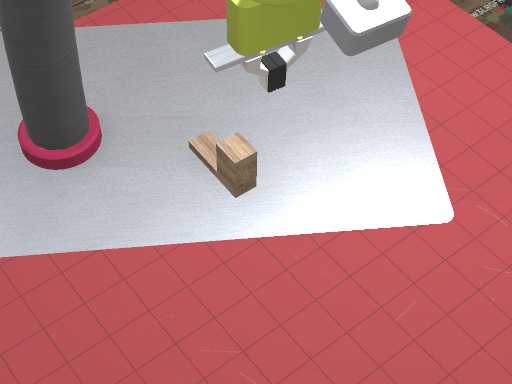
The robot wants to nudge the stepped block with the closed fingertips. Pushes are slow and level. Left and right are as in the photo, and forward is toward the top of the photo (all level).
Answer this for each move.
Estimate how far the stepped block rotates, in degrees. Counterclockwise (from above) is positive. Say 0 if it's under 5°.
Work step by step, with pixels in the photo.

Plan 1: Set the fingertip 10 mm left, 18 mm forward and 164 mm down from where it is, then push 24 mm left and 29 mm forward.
Center of mass: [230, 162]
Path: [256, 189] to [233, 167]
Looking along the push, its line passes 11 mm left of the center of mass.
Pushing on the left turns it clockwise.
Answer: -9
